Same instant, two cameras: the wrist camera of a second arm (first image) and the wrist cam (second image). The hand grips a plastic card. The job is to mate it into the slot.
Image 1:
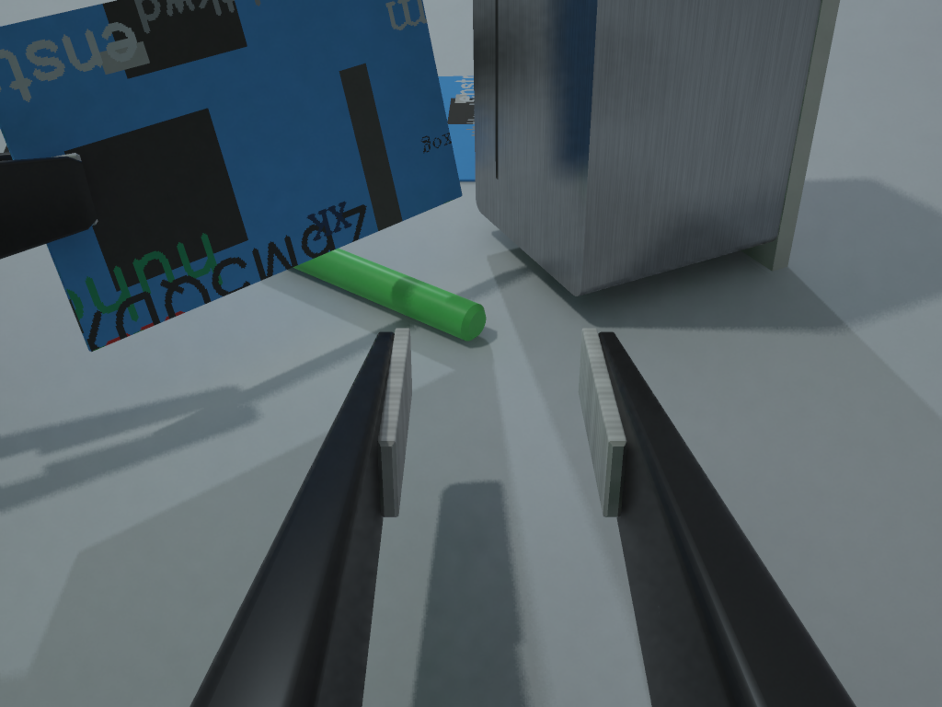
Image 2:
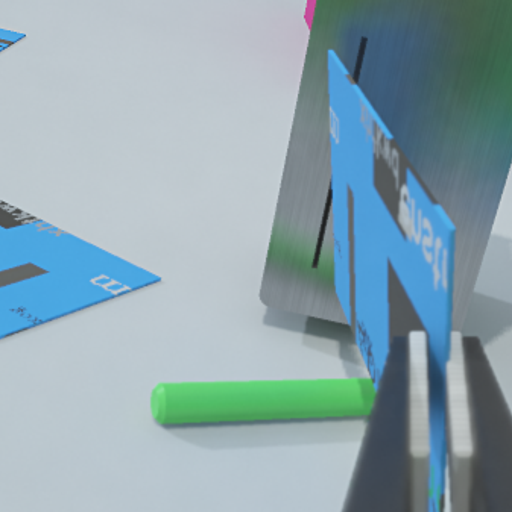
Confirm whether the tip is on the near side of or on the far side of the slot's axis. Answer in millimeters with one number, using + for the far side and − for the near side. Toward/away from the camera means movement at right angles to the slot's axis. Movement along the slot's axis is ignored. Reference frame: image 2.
0
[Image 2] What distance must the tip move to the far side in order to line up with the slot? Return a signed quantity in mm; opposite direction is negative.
0
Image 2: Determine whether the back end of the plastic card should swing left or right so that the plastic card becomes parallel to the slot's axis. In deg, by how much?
Left, 15 deg
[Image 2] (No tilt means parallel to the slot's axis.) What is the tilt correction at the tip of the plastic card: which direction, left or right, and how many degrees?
Right, 15°
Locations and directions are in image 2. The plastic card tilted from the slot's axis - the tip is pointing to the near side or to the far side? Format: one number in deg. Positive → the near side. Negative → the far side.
+1
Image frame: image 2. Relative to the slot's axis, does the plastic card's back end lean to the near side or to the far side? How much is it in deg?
Far side, 1 deg
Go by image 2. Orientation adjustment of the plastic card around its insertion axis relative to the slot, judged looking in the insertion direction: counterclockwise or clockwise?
clockwise
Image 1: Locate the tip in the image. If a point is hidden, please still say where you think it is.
(436,72)
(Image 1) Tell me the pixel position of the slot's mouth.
(496,61)
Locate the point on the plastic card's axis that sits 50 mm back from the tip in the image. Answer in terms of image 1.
(225,141)
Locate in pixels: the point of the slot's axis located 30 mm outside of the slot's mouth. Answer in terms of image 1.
(366,84)
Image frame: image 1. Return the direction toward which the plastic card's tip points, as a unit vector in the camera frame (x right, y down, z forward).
[0.75, -0.40, 0.52]
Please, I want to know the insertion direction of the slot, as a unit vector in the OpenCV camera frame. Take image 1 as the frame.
[0.90, -0.26, 0.35]
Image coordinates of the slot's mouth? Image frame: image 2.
(338,158)
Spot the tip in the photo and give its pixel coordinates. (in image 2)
(333,177)
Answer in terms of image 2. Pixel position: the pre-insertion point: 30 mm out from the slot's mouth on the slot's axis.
(328,201)
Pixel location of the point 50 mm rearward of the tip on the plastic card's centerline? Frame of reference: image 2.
(388,286)
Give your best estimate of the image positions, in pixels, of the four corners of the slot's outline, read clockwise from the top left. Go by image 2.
(360,41), (366,42), (317,265), (312,263)
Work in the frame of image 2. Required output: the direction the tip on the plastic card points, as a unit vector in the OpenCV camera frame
[-0.25, -0.52, 0.82]
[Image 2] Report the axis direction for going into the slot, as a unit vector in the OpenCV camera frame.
[0.00, -0.46, 0.89]
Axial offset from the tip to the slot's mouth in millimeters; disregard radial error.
14 mm
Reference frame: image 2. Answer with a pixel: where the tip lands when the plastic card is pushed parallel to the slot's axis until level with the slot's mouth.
(338,158)
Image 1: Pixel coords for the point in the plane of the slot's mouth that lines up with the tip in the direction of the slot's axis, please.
(496,61)
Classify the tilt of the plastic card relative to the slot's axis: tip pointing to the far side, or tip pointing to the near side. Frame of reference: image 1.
Far side
